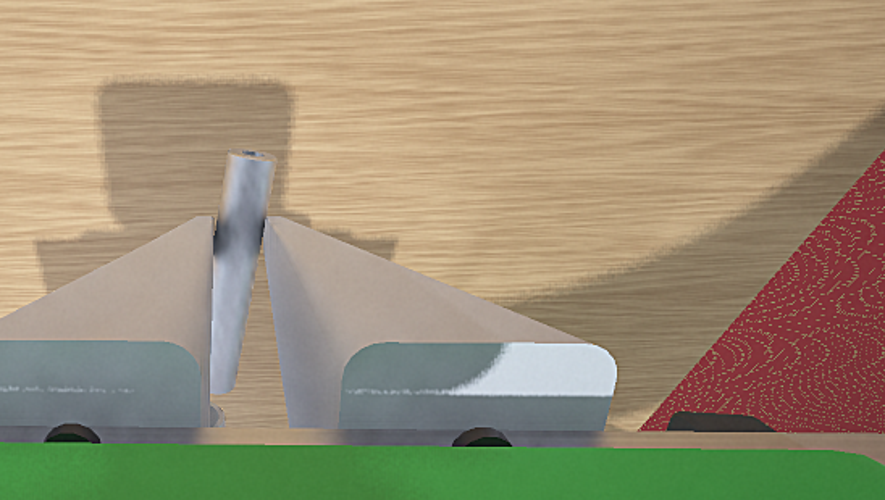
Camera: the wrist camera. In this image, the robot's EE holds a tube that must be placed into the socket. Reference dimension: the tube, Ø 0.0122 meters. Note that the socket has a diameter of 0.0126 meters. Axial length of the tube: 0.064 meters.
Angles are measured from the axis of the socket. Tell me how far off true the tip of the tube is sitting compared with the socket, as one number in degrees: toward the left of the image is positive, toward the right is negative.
9°
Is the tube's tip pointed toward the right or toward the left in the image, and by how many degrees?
Toward the left, 9°
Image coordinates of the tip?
(213, 380)
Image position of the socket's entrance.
(196, 416)
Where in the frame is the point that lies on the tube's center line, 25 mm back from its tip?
(227, 299)
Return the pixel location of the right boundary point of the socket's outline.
(218, 416)
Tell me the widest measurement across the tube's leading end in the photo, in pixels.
44
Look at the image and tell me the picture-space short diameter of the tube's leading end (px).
25
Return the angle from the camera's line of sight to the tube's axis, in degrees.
56
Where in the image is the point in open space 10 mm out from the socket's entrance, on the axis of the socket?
(195, 385)
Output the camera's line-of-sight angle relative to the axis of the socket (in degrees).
52
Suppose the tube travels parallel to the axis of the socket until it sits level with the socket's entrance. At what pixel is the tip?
(213, 415)
